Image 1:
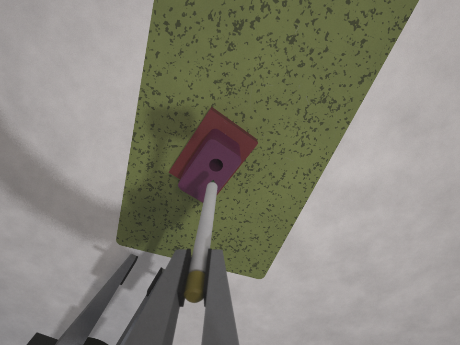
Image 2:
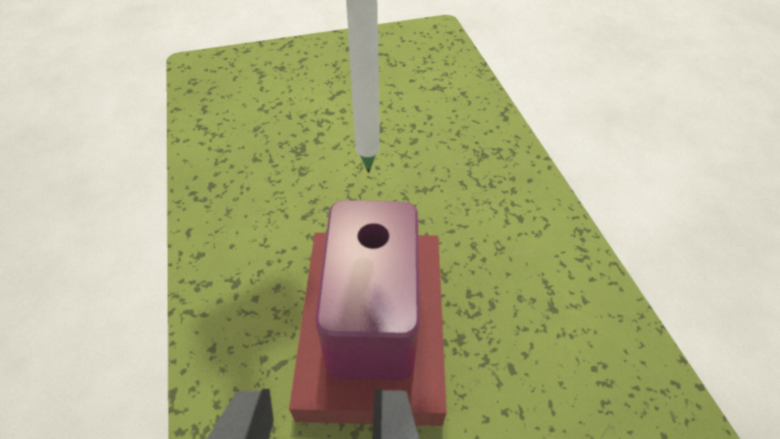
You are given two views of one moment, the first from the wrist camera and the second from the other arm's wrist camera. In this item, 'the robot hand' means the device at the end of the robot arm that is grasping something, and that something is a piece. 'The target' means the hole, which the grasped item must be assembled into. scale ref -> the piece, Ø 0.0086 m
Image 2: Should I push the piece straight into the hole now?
Yes. It's lined up and straight, so push it straight in.
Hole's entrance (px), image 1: (216, 165)
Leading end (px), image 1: (213, 180)
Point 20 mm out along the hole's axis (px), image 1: (214, 173)
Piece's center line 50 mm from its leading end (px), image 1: (207, 213)
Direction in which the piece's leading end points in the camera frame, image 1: [0.01, -0.42, 0.91]
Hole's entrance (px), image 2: (373, 235)
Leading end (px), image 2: (368, 172)
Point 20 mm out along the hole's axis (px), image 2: (372, 206)
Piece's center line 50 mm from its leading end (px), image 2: (364, 56)
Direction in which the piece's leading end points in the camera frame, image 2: [-0.01, 0.62, 0.78]
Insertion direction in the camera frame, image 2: [-0.01, 0.62, 0.78]
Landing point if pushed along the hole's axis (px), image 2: (370, 232)
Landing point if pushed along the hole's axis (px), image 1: (215, 163)
